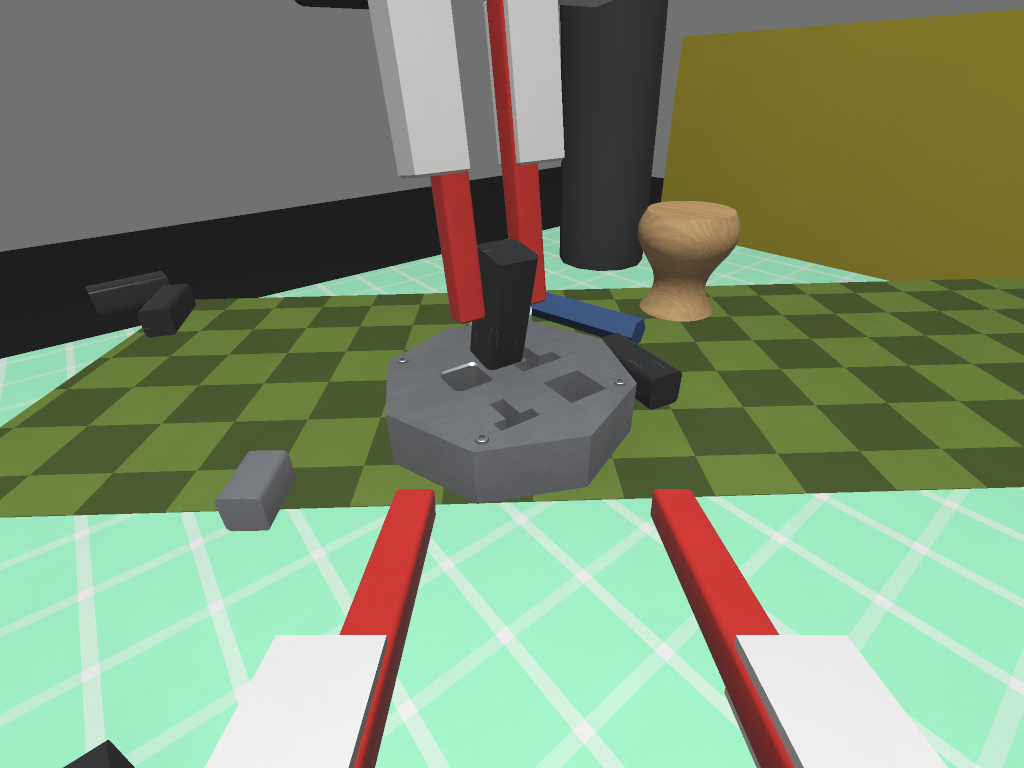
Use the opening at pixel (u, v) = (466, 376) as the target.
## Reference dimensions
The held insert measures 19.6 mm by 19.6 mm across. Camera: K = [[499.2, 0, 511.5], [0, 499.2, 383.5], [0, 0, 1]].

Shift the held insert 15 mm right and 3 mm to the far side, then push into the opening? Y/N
No. That move goes the wrong way. Tilt the held insert's upper end 6.7° left and 9.1° to the far side, pivoting on its bottom. Shift the held insert 15 mm left and 3 mm to the far side. Then push it straight in.
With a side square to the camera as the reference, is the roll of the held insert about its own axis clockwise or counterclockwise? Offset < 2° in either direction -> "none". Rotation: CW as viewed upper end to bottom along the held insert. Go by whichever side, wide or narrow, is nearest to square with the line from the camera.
counterclockwise
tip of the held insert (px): [496, 354]
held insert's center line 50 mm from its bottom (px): [507, 255]
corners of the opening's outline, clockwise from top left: [438, 373], [474, 362], [494, 378], [458, 391]
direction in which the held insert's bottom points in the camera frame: [-0.11, 0.76, 0.64]
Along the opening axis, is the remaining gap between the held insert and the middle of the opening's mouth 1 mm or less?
no
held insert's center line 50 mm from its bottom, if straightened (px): [491, 248]
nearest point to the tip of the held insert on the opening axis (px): [464, 353]
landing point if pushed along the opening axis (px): [497, 377]
